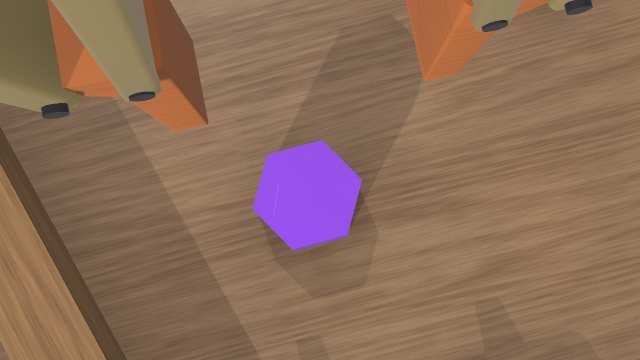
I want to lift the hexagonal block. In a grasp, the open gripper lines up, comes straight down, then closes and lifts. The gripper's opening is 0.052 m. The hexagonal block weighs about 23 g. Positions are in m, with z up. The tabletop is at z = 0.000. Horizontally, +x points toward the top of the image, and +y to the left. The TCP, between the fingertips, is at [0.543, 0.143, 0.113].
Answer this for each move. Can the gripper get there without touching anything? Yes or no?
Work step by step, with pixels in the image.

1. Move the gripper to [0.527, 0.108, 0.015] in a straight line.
Path of the gripper's tip: [307, 59] to [408, 171]
Height above the table: 0.113 m to 0.015 m
After 0.095 m, a finger hits the hexagonal block at [333, 209].
Answer: No
